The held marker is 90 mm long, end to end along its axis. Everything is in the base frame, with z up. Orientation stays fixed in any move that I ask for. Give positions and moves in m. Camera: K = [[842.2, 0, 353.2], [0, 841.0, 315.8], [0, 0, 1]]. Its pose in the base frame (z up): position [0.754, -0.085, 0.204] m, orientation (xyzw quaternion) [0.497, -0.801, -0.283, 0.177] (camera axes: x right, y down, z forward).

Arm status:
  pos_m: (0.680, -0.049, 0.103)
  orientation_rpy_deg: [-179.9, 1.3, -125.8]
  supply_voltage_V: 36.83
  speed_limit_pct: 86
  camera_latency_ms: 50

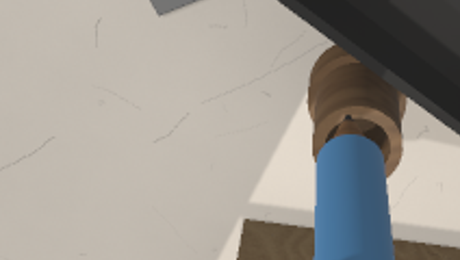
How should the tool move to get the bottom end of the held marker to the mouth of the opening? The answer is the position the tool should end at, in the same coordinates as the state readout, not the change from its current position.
(0.672, -0.047, 0.101)
